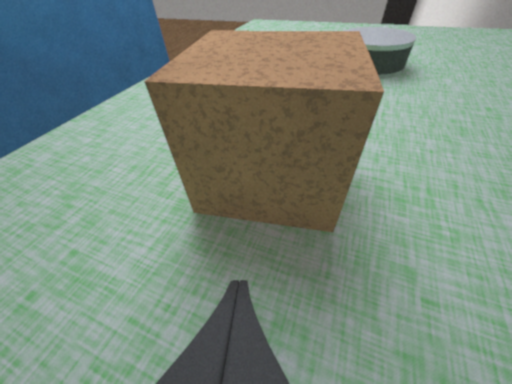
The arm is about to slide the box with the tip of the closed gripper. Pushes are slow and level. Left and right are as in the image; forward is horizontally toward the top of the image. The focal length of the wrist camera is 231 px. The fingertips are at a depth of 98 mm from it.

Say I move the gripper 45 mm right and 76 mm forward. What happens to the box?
It slides, and turns counterclockwise by about 35° (seen from above).
